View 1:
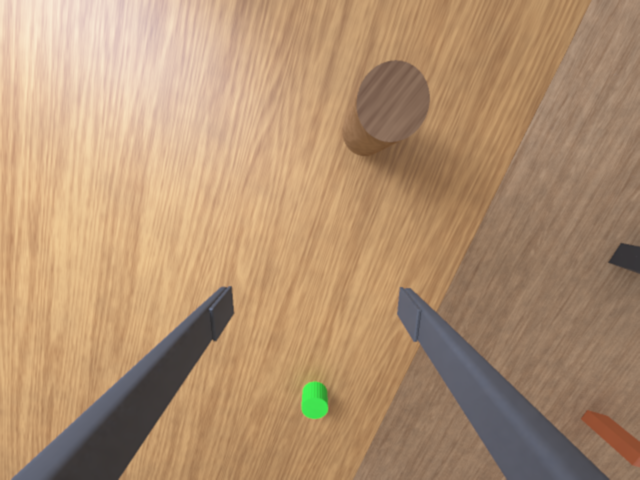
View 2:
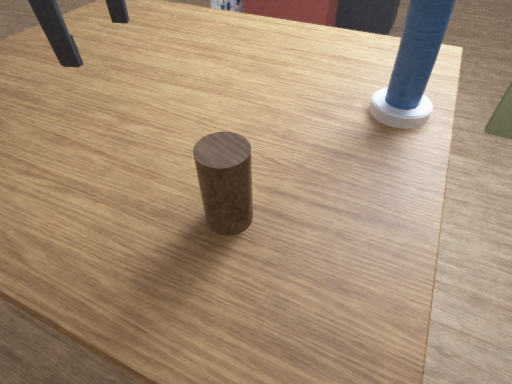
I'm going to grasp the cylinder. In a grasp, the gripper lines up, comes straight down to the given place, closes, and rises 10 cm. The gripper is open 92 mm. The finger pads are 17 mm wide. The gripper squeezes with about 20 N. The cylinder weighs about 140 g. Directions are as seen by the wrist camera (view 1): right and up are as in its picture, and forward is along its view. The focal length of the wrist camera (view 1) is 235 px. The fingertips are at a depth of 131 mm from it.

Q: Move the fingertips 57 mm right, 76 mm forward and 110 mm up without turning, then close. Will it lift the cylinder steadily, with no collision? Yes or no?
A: No

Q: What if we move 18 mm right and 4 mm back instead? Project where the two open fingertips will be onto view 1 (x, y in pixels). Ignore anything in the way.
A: [263, 301] and [432, 302]

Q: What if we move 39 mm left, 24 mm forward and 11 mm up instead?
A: [186, 274] and [326, 275]

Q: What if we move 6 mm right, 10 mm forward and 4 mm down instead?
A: [248, 302] and [402, 303]

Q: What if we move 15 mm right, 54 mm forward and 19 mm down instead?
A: [277, 306] and [393, 306]

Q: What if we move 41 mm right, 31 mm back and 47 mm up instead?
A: [302, 207] and [517, 209]

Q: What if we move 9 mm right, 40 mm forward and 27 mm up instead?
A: [265, 249] and [391, 250]

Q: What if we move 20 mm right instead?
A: [268, 299] and [433, 300]

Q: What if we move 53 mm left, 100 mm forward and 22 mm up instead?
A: [217, 251] and [311, 252]
